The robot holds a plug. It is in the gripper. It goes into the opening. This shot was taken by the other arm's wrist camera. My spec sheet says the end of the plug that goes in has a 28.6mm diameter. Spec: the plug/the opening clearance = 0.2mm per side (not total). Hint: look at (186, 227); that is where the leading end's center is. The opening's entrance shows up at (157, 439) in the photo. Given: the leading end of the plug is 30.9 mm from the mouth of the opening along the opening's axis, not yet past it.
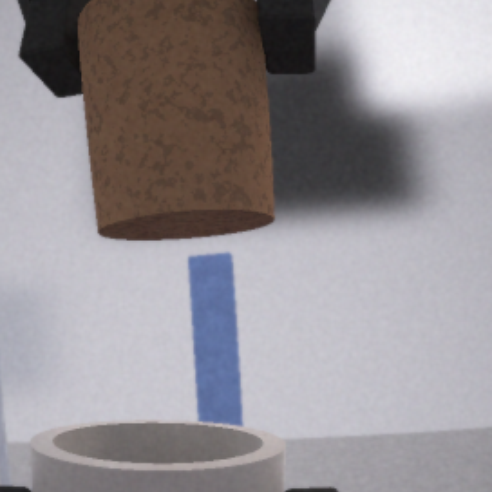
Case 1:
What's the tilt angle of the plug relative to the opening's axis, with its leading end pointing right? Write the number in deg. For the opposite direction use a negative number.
5
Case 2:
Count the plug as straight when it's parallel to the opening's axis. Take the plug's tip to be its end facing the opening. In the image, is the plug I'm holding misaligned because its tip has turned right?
Yes
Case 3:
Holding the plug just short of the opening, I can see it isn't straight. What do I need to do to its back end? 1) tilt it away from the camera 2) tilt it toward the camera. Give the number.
1
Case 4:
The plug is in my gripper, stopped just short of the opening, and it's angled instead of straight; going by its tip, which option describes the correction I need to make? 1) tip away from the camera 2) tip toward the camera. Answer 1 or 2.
2
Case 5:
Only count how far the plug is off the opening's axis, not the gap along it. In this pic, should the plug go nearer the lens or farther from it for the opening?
Nearer
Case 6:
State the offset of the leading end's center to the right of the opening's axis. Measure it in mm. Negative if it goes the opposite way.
4
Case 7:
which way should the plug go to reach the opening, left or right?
left
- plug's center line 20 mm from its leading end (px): (176, 105)
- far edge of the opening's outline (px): (160, 422)
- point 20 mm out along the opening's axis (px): (159, 293)
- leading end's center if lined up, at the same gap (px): (161, 215)
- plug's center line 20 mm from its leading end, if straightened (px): (188, 109)
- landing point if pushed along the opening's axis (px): (183, 431)
